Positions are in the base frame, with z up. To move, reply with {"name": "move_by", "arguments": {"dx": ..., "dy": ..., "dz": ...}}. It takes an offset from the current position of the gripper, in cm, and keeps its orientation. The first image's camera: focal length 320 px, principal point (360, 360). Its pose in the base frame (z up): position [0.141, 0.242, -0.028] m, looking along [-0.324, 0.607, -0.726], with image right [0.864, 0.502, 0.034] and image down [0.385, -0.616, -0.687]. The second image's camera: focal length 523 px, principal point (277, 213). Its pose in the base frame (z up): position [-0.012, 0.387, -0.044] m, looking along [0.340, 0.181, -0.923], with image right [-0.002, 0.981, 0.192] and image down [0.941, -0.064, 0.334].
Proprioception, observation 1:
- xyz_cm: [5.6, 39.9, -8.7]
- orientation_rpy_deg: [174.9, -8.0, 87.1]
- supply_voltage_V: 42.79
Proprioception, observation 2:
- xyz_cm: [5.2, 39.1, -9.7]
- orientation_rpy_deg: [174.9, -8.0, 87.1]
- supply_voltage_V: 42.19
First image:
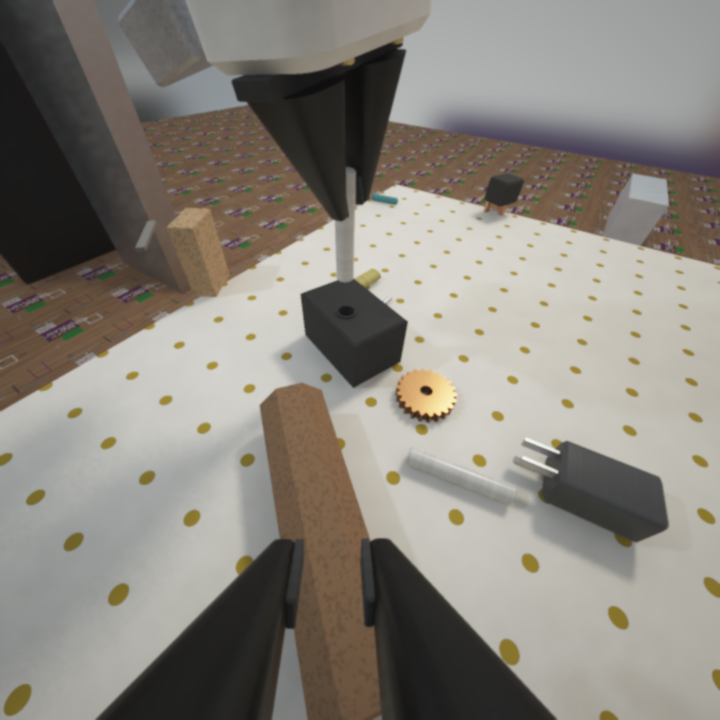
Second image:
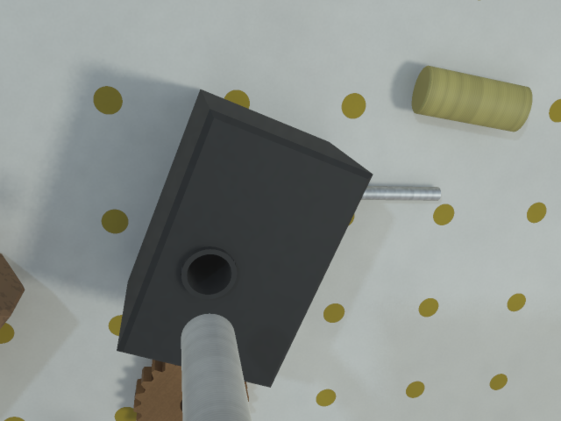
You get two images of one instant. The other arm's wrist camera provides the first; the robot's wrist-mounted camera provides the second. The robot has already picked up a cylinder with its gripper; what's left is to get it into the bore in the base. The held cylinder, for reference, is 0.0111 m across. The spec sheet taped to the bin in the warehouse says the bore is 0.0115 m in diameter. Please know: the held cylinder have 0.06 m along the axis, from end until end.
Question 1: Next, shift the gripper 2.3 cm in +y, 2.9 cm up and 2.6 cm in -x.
{"name": "move_by", "arguments": {"dx": -2.6, "dy": 2.3, "dz": 2.9}}
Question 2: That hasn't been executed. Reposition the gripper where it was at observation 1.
{"name": "move_by", "arguments": {"dx": 0.4, "dy": 0.8, "dz": 1.0}}
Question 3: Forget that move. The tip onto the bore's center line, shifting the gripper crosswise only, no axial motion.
{"name": "move_by", "arguments": {"dx": 0.0, "dy": 0.2, "dz": 0.0}}
